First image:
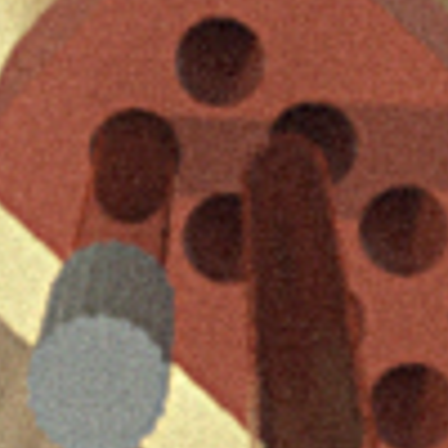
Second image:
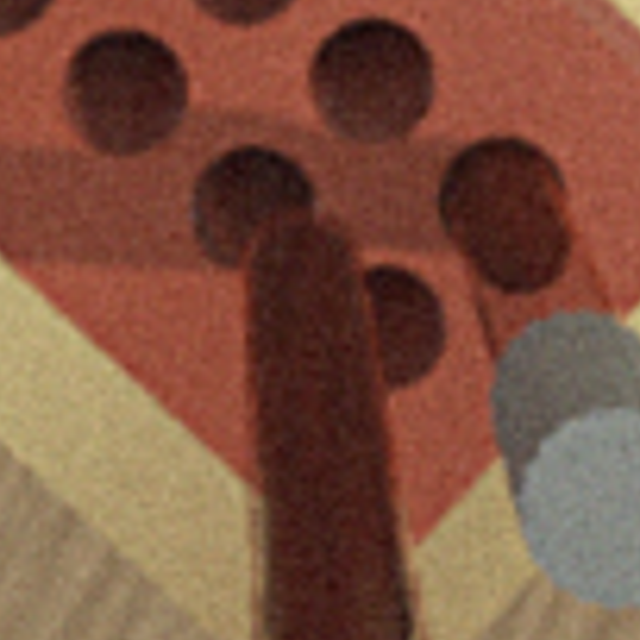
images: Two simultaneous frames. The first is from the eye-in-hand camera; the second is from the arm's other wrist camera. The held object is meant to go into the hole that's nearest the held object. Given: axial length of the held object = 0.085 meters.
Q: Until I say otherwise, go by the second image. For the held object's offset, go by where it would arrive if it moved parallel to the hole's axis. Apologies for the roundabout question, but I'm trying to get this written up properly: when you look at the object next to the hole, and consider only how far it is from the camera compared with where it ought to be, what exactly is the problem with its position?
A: It's too far from the camera

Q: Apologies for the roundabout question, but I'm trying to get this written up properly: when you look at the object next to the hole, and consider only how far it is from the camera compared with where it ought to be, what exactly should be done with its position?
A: Move it closer to the camera

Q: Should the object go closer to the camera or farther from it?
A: Closer

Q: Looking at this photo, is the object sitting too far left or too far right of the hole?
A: It's sitting too far right.

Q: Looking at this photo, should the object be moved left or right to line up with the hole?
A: It should be moved left.

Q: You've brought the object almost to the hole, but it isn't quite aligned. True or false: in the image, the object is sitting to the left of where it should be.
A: False
